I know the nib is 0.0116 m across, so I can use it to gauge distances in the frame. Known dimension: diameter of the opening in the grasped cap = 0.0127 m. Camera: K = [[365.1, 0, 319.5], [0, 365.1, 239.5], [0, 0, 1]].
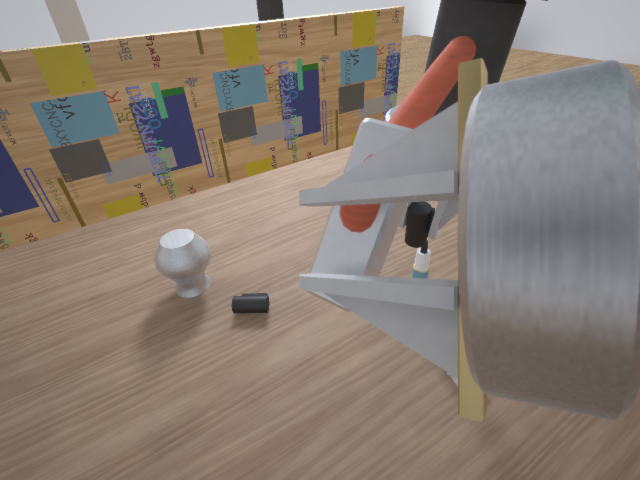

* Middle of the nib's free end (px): [425, 240]
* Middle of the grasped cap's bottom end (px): [415, 240]
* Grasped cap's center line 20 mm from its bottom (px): [418, 220]
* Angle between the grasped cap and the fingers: 9°
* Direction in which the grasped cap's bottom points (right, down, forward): [0.08, 0.73, 0.68]
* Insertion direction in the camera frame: [0.04, 0.80, 0.60]
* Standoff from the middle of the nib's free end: 1.2 mm
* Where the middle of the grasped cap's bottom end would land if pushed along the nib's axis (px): [415, 241]
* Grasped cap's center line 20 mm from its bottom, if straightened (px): [418, 218]
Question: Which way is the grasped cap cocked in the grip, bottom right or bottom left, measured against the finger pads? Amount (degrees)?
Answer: 5° right
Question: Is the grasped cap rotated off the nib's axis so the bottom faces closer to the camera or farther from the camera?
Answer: Farther
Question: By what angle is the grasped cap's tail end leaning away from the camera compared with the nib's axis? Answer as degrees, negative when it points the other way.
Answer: -7
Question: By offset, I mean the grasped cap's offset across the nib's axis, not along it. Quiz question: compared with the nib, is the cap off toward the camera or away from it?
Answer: Toward it
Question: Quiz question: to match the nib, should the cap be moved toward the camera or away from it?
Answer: Away from it
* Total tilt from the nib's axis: 7°
